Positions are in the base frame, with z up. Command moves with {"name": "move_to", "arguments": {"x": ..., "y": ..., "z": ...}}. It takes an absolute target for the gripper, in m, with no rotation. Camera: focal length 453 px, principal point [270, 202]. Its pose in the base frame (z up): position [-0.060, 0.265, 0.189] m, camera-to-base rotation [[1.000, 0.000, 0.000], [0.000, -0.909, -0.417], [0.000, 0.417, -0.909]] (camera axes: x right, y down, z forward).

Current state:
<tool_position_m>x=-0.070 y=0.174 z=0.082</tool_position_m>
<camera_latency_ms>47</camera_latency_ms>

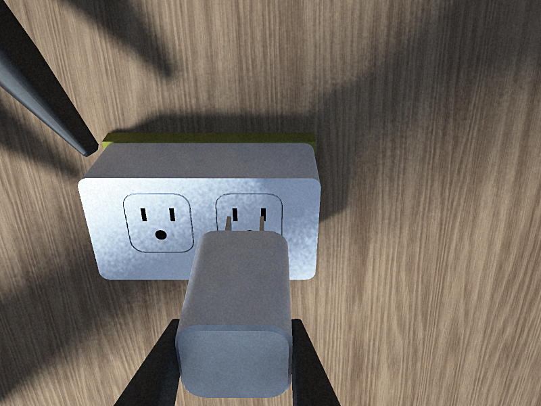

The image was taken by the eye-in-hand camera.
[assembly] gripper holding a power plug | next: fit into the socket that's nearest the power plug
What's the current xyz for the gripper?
x=-0.070 y=0.174 z=0.082
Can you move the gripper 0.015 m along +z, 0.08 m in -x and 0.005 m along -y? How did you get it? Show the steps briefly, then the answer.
Now at x=-0.070 y=0.174 z=0.082
Move by x=-0.080 y=-0.005 z=0.015
x: -0.070 - 0.080 = -0.150
y: 0.174 - 0.005 = 0.169
z: 0.082 + 0.015 = 0.097
Final answer: {"name": "move_to", "arguments": {"x": -0.150, "y": 0.169, "z": 0.097}}
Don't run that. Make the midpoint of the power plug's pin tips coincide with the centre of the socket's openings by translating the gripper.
{"name": "move_to", "arguments": {"x": -0.070, "y": 0.166, "z": 0.058}}
